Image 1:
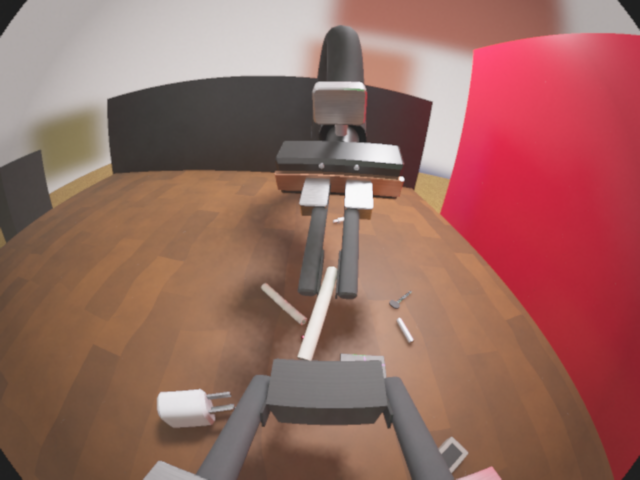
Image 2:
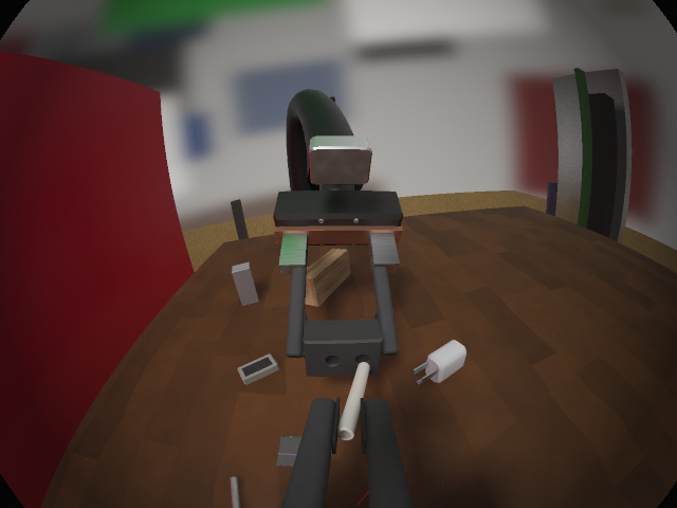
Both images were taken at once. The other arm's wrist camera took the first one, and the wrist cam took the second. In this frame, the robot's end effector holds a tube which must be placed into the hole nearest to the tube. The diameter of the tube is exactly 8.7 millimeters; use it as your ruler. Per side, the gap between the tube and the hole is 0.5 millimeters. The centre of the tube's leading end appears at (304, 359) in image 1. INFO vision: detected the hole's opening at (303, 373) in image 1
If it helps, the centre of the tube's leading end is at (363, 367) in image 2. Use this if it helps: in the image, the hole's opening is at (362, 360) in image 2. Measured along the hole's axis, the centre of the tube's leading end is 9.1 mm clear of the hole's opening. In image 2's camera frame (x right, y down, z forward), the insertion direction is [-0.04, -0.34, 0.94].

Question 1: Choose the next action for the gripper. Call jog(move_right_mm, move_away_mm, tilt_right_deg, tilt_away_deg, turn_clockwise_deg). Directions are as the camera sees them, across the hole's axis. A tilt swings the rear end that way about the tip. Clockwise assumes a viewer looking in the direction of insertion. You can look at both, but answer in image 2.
jog(-0.3, 1.4, 11, 18, 0)
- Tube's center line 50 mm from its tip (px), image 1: (325, 292)
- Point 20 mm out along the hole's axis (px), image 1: (305, 346)
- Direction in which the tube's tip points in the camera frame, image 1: [-0.27, 0.72, -0.64]
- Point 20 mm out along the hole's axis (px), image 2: (365, 379)
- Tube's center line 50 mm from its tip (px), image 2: (352, 410)
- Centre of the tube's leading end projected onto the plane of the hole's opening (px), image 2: (362, 358)
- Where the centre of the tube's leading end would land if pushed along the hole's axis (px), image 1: (303, 372)
